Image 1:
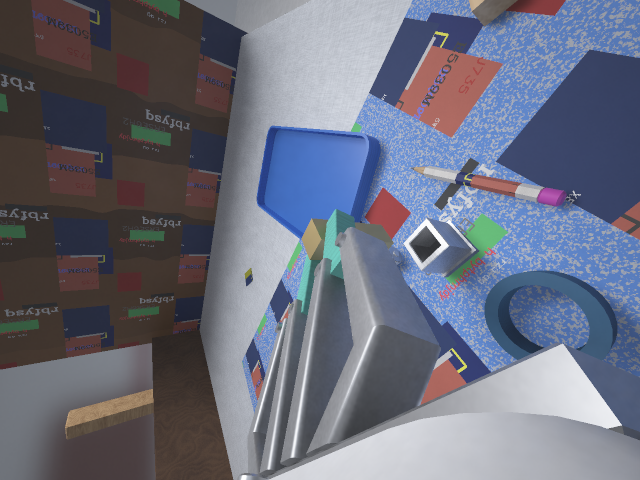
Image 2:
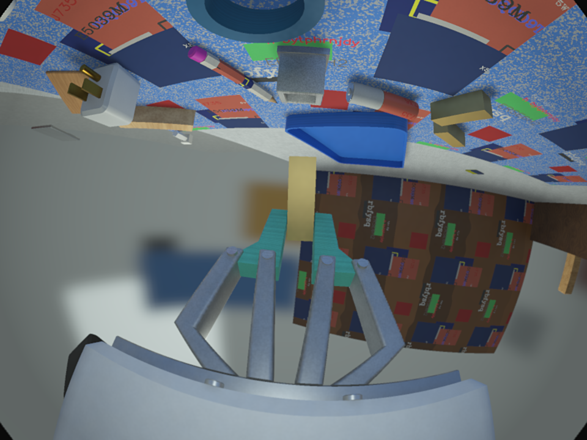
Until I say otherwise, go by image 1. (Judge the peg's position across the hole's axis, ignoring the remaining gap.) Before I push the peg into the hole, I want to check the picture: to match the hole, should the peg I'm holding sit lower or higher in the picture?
higher
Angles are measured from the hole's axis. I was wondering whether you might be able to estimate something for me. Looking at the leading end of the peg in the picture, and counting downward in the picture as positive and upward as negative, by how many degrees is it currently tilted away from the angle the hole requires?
-5°
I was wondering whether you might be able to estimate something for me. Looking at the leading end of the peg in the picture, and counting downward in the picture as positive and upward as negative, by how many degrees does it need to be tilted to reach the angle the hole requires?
+5°
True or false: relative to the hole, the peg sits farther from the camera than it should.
True
